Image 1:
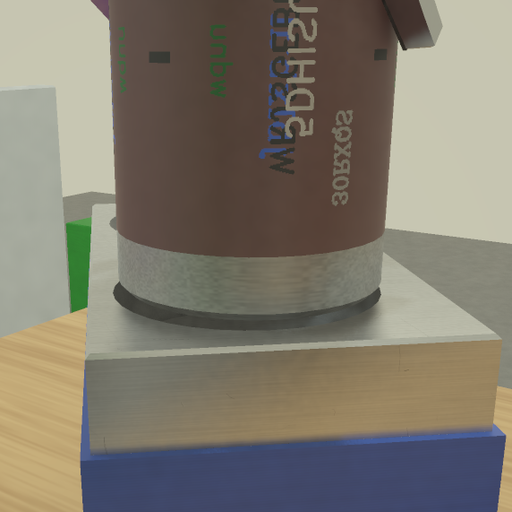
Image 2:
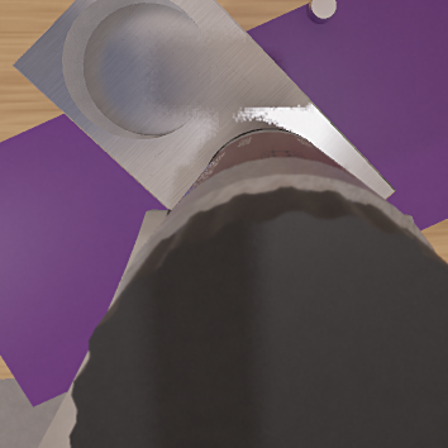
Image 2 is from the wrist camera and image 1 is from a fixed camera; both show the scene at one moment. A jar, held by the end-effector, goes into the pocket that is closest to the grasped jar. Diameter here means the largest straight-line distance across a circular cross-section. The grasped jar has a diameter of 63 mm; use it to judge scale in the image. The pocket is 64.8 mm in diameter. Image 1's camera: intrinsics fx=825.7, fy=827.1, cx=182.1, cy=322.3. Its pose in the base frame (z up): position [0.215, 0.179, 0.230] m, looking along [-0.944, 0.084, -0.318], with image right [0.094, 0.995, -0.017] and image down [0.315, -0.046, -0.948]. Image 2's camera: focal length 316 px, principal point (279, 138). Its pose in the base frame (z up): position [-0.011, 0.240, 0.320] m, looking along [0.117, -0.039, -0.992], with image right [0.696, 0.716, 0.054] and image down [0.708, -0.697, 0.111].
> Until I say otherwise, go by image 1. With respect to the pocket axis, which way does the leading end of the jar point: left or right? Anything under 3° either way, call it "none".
none
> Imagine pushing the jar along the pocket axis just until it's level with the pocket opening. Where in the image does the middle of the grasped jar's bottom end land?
(248, 287)
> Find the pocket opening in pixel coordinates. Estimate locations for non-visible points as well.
(245, 287)
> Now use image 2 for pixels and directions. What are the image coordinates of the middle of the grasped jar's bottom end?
(270, 195)
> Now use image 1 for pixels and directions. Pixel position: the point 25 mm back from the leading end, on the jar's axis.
(249, 178)
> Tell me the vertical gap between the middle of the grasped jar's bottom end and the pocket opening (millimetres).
1.4
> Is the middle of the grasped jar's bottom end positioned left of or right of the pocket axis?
right
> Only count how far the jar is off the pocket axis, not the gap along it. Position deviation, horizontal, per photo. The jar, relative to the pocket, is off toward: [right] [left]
Right
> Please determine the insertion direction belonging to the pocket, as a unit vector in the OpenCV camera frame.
[0.02, 0.95, 0.32]
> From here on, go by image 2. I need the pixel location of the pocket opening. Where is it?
(269, 196)
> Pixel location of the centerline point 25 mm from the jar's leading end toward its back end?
(272, 214)
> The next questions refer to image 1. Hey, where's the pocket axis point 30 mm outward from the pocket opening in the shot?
(246, 163)
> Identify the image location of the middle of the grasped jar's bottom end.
(248, 281)
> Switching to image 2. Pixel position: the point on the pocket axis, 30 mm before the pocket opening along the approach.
(271, 219)
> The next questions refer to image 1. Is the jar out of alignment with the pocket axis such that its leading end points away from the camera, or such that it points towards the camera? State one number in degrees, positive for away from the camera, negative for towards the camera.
0
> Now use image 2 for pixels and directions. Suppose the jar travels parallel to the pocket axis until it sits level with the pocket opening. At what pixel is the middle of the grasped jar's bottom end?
(270, 195)
